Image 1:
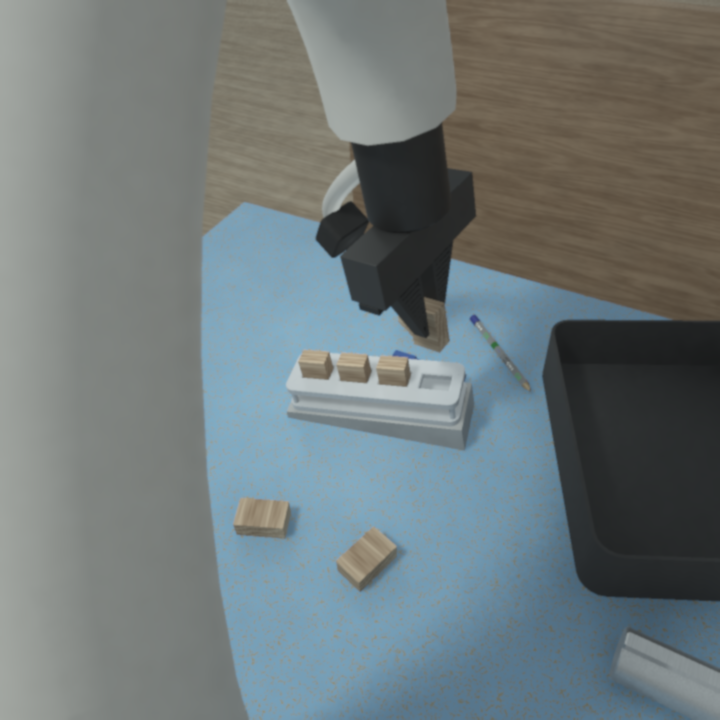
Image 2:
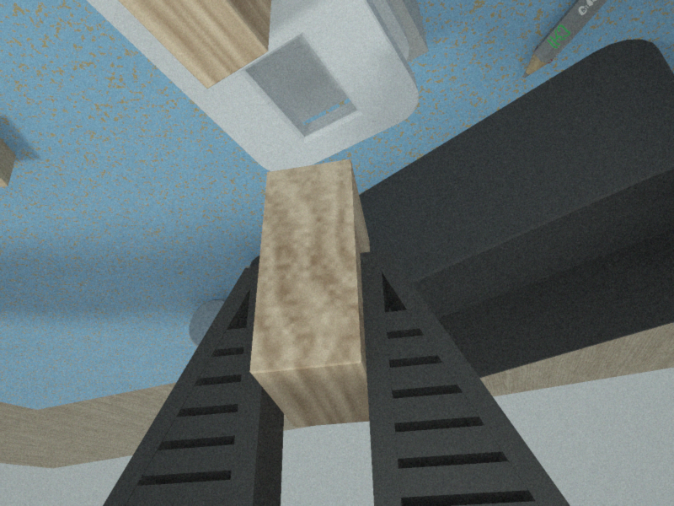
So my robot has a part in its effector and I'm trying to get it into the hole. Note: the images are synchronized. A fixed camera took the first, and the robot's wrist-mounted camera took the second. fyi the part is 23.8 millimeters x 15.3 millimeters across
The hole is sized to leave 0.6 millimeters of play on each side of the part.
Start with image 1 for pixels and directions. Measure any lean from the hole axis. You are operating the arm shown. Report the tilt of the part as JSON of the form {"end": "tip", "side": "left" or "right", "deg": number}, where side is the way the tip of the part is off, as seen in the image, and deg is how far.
{"end": "tip", "side": "right", "deg": 2.0}
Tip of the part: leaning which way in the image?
Right
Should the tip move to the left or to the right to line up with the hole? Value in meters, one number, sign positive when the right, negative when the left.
-0.0008
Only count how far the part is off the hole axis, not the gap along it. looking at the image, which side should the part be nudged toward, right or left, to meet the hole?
left
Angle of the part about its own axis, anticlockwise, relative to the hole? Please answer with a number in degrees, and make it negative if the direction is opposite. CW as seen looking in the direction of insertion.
-20.7
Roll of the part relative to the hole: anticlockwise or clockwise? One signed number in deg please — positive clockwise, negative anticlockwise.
+20.7
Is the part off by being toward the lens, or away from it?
Away from the lens, 4.7 mm.
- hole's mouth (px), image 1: (435, 381)
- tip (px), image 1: (432, 342)
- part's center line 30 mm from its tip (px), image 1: (427, 313)
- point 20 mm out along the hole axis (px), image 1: (433, 364)
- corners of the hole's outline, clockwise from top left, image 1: (422, 373), (452, 375), (448, 390), (418, 387)
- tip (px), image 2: (322, 208)
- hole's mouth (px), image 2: (303, 93)
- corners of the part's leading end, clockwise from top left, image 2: (267, 171), (350, 158), (369, 239), (299, 248)
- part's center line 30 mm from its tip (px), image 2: (322, 347)
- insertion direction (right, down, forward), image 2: [-0.03, -0.82, 0.57]
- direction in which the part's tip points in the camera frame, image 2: [-0.02, -0.81, 0.59]
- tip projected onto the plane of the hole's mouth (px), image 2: (318, 83)
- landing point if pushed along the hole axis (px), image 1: (436, 377)
